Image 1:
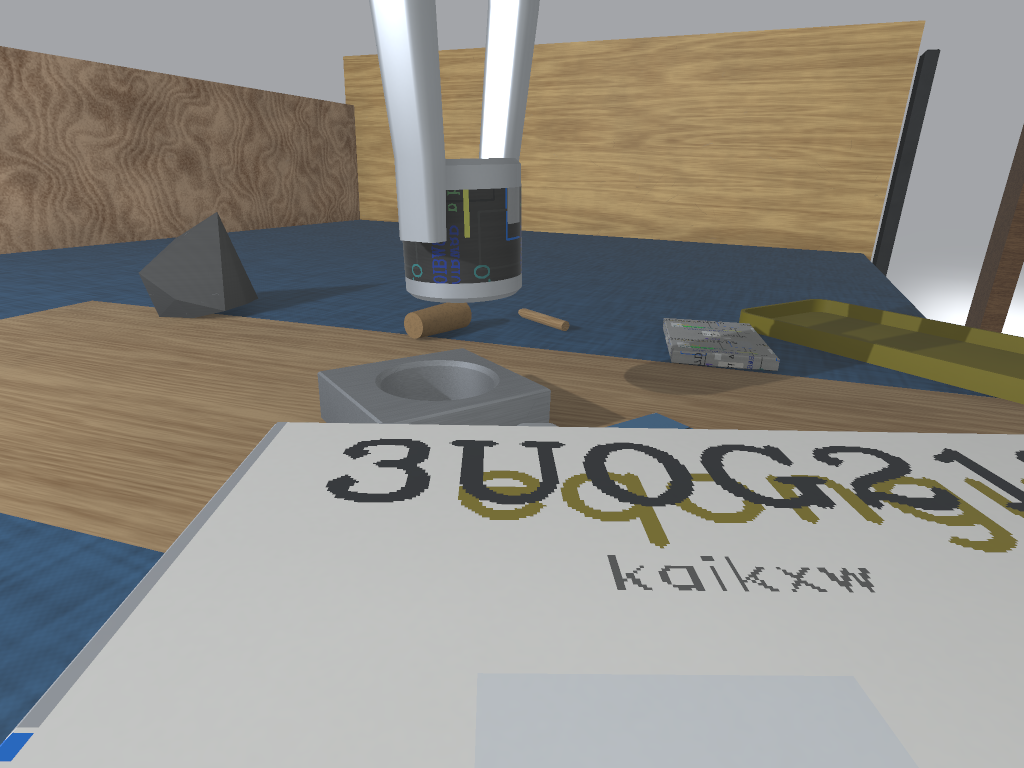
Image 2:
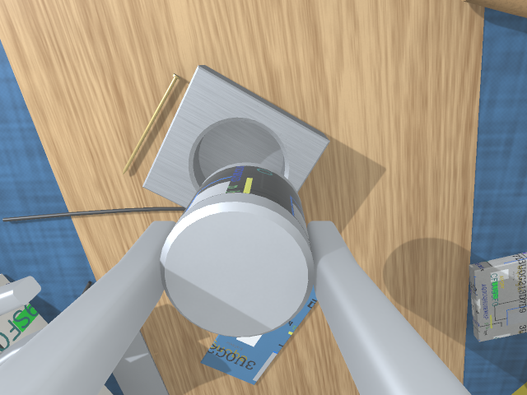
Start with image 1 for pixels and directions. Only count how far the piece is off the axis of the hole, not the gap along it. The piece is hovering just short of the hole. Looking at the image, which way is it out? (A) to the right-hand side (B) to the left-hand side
A
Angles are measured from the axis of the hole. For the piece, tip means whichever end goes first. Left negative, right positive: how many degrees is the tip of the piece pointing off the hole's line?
3°
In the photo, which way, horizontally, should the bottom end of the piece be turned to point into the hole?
Left
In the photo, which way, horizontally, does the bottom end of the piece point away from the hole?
Right
